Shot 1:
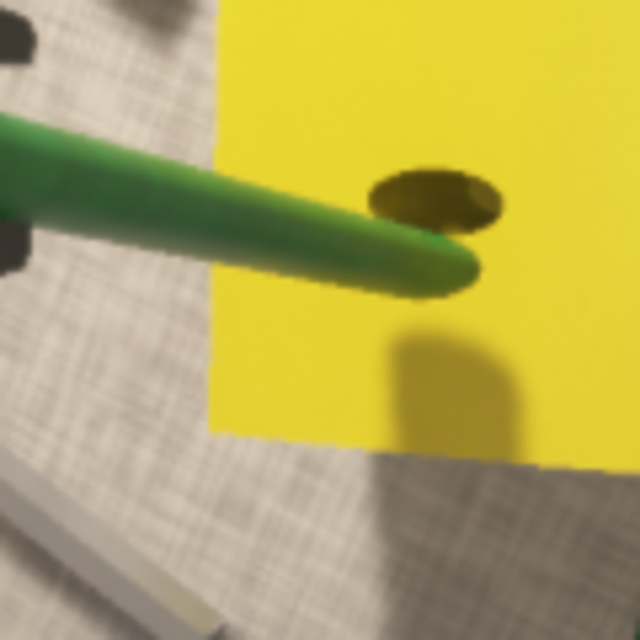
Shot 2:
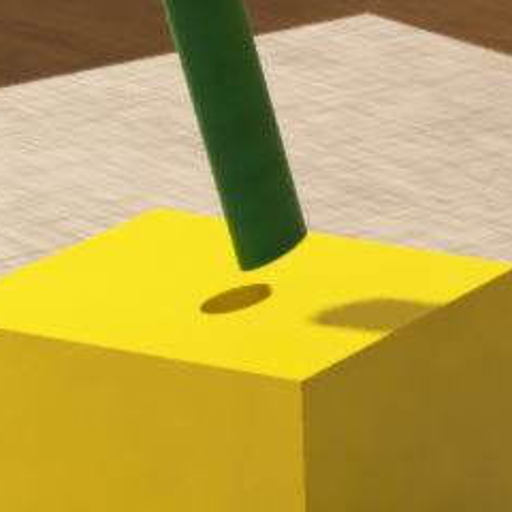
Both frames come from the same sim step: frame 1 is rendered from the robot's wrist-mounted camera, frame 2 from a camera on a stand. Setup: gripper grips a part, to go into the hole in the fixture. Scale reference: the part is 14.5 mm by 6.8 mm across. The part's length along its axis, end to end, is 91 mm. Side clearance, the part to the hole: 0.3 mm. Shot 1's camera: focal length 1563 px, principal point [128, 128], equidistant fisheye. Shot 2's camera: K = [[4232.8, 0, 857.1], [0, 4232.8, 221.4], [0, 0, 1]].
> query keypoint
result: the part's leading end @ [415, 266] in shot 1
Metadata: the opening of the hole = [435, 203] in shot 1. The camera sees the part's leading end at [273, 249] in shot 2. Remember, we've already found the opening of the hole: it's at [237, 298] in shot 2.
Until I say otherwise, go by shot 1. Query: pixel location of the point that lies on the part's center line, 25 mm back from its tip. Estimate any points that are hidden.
[294, 238]
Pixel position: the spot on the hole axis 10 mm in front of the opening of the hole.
[408, 207]
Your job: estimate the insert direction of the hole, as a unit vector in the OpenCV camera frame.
[0.45, 0.01, 0.89]
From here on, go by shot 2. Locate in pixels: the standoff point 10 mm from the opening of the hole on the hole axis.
[235, 230]
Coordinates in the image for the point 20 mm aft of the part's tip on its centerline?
[235, 116]
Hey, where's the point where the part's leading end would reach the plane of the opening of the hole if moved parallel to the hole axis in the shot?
[275, 304]
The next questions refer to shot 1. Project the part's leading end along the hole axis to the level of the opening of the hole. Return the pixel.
[436, 260]
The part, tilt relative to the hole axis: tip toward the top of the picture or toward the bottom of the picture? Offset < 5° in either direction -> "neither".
Down
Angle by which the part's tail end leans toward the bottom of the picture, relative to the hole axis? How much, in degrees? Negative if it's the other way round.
-11
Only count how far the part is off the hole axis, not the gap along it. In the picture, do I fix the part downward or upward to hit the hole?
Fix it upward in the picture.
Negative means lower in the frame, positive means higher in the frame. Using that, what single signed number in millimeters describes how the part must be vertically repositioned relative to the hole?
+6 mm
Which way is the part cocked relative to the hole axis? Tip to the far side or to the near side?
Near side
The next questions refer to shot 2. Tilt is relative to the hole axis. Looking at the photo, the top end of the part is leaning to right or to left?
left
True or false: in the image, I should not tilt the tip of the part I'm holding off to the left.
False
